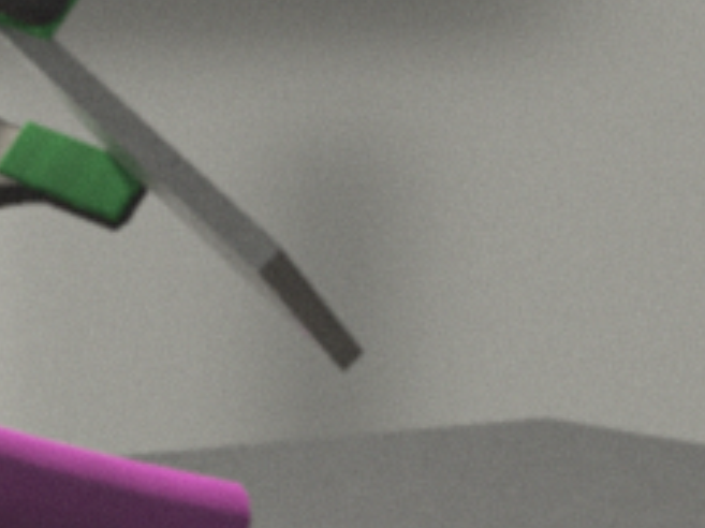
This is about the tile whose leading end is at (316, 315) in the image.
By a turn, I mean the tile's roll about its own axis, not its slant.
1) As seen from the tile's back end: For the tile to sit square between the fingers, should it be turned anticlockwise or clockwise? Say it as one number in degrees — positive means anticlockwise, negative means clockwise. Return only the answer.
+15
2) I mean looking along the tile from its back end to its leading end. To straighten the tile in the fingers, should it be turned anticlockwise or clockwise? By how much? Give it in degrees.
anticlockwise, 15°
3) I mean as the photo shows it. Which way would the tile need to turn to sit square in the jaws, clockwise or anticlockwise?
clockwise
